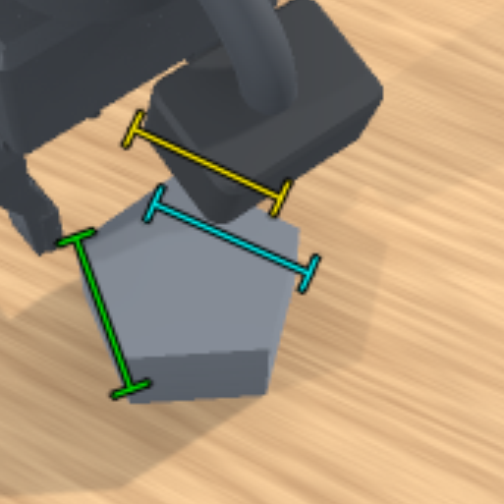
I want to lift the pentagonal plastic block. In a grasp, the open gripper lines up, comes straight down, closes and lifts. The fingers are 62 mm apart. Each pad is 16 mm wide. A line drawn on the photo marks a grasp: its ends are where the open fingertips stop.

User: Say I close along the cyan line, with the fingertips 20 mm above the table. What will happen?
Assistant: It's held firmly, and lifts cleanly.
